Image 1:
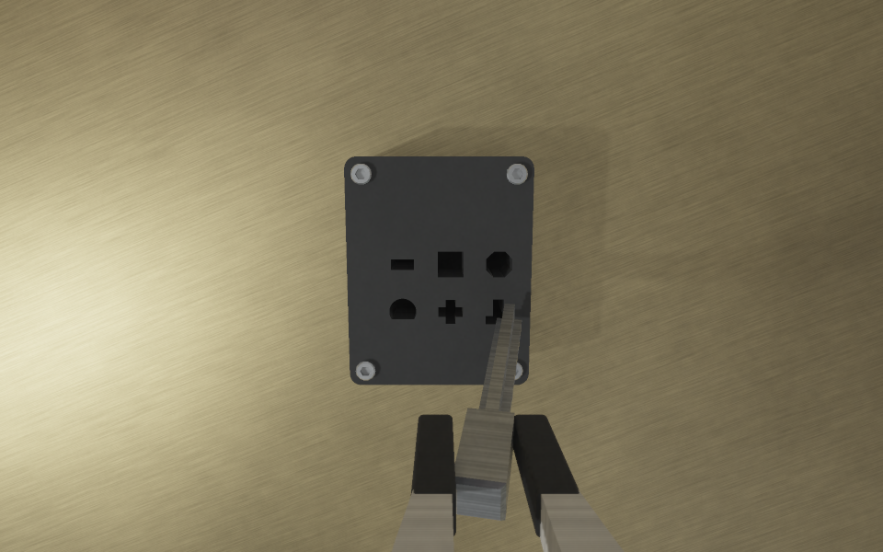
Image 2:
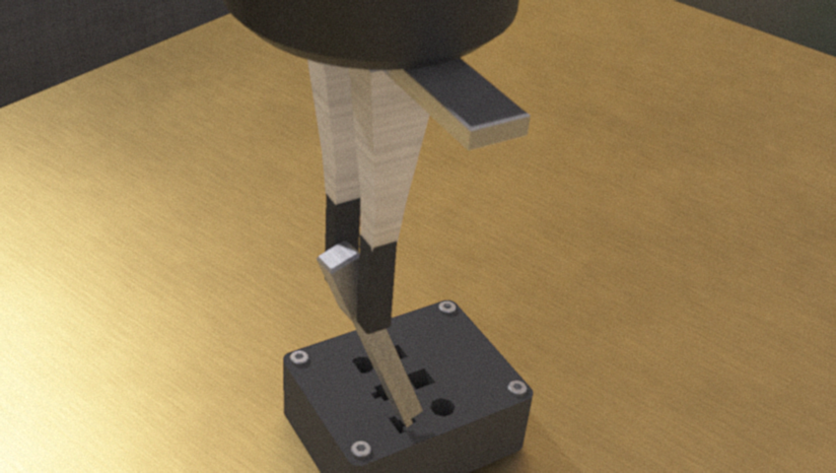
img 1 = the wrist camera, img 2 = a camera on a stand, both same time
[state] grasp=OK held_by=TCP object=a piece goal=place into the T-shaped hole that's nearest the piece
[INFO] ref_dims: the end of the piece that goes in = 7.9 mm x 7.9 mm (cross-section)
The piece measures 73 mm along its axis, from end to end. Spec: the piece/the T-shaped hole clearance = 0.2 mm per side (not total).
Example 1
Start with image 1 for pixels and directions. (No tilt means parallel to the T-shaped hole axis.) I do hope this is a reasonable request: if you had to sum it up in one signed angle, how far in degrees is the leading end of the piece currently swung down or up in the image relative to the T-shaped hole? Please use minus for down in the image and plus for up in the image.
+18°

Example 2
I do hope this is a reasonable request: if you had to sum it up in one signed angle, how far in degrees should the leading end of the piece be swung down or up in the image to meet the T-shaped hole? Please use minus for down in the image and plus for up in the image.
-18°

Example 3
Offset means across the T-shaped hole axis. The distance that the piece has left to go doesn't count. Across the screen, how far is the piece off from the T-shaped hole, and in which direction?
2.9 mm to the right

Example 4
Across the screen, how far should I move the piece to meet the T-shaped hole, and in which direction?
2.9 mm to the left

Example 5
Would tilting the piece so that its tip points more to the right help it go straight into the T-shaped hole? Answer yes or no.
no

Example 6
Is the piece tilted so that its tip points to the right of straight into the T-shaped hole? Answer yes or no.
yes

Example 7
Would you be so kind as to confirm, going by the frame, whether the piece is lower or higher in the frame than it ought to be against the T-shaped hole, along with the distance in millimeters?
Higher, 0.7 mm

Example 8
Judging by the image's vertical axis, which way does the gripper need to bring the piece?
Down
